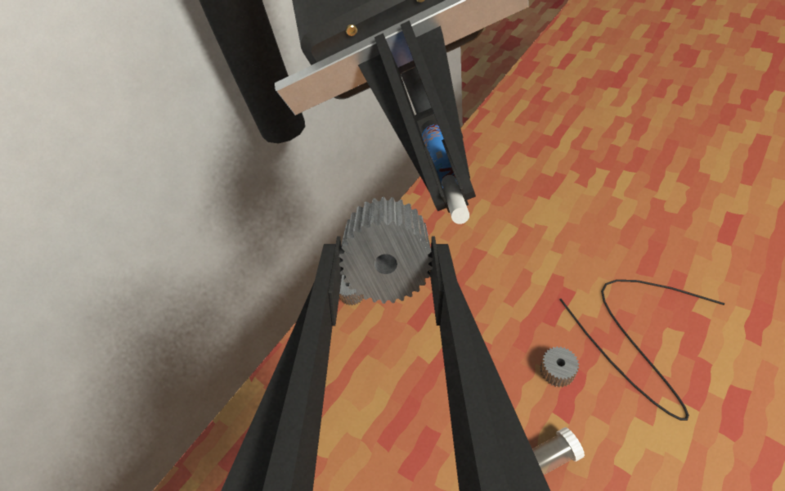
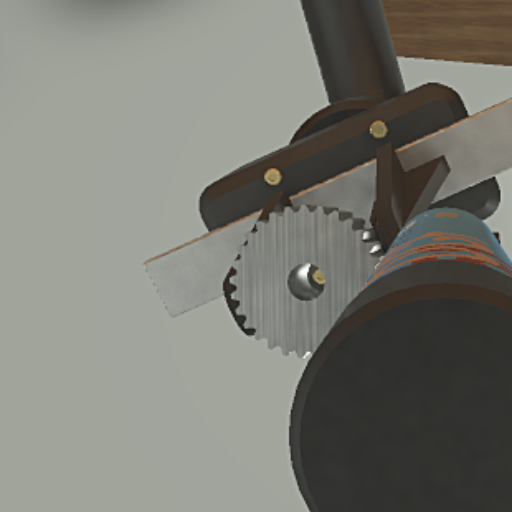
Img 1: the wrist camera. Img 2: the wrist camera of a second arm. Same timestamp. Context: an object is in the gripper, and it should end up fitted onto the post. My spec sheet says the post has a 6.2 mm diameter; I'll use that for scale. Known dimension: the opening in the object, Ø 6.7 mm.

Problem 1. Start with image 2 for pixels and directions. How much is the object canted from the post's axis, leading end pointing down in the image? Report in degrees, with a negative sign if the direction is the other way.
-3.5
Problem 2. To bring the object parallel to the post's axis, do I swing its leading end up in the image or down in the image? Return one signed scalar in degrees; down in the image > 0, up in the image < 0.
+3.5
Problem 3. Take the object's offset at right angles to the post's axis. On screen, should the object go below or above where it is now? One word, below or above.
above
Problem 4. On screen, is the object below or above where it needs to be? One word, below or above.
below
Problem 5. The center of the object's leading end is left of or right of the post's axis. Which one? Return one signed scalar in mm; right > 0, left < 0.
-25
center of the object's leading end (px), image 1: (386, 236)
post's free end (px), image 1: (460, 215)
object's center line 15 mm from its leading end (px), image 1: (385, 257)
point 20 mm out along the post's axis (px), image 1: (470, 244)
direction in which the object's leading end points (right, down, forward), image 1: [-0.01, -0.44, 0.90]
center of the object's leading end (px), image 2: (306, 282)
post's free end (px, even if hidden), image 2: (445, 241)
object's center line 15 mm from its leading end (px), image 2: (320, 276)
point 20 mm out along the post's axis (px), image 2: (445, 231)
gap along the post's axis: 10 mm
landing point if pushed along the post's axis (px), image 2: (296, 290)
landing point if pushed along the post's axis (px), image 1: (386, 222)
